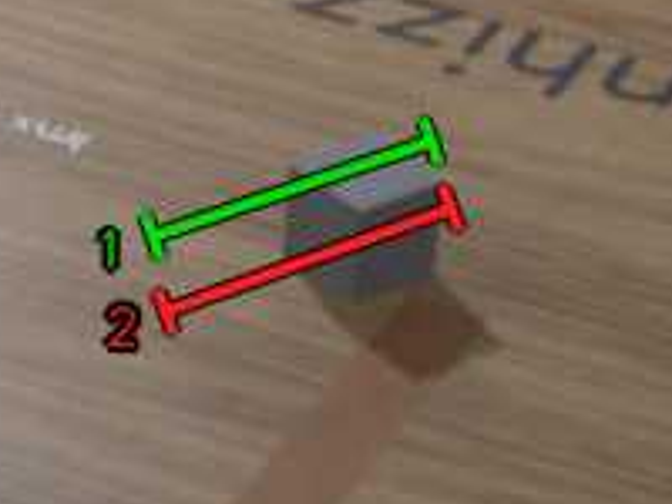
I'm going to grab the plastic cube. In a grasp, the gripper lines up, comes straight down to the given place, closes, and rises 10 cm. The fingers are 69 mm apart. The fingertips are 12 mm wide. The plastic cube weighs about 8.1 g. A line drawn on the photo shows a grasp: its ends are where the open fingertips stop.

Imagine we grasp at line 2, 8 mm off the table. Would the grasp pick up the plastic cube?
Yes.
